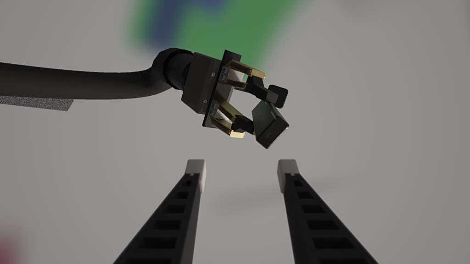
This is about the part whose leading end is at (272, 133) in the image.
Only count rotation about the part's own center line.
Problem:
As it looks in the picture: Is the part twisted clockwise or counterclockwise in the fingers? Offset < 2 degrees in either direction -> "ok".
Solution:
Clockwise
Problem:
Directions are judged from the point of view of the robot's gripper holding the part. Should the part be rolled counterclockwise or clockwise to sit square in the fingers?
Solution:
Clockwise
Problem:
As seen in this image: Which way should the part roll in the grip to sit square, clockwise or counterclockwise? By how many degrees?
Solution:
22 degrees counterclockwise
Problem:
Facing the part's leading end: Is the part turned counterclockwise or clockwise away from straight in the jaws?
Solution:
Clockwise
